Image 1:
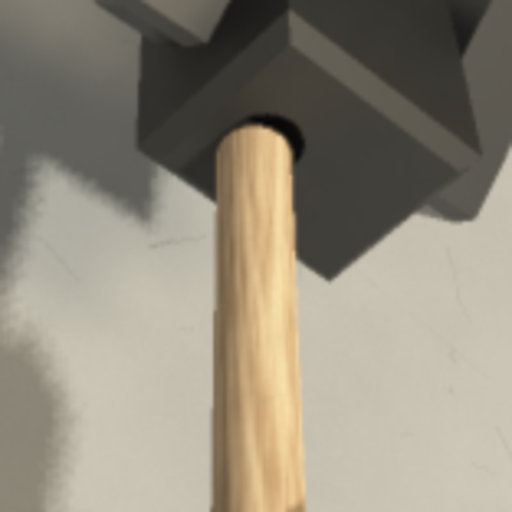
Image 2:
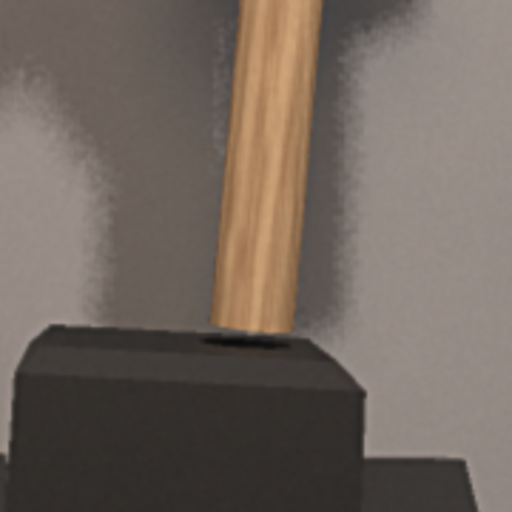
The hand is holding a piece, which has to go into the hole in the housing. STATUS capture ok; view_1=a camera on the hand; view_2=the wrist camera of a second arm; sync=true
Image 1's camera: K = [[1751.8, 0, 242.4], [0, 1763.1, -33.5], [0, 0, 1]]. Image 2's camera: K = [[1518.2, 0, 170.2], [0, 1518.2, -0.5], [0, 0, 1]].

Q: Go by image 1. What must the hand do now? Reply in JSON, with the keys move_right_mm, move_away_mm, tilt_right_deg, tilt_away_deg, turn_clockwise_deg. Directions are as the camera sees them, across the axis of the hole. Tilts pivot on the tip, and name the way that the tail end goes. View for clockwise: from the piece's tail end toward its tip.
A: {"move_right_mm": 1.3, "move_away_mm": -0.4, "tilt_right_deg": 1, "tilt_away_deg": 2, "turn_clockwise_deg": 0}
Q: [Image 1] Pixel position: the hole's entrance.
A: (265, 145)
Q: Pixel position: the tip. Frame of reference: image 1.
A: (253, 157)
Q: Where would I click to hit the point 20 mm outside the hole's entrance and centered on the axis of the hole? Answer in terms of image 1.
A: (272, 272)
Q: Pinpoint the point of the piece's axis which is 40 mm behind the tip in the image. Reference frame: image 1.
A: (257, 433)
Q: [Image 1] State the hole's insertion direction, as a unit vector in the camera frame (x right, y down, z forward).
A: [-0.02, -0.54, 0.84]
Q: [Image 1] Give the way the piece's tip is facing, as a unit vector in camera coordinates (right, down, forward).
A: [0.00, -0.50, 0.86]
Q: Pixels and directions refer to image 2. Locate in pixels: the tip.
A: (251, 326)
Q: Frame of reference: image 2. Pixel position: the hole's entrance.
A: (244, 343)
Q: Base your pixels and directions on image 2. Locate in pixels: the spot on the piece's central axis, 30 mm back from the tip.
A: (280, 8)
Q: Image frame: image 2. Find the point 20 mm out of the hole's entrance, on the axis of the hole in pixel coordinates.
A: (255, 126)
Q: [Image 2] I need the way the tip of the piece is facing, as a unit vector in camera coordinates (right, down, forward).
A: [-0.10, 0.99, -0.11]
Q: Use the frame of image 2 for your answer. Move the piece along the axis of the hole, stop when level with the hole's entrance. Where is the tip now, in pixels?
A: (250, 342)
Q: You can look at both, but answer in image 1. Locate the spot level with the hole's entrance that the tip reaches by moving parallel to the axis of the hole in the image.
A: (253, 148)
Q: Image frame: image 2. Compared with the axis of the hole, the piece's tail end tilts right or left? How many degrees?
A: right, 2°
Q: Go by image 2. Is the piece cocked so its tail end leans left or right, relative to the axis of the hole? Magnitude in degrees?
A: right, 2°
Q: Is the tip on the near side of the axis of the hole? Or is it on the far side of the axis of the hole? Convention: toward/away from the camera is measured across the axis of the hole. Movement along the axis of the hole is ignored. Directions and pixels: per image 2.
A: far side
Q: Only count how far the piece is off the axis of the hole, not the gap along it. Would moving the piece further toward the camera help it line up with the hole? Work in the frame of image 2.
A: Yes
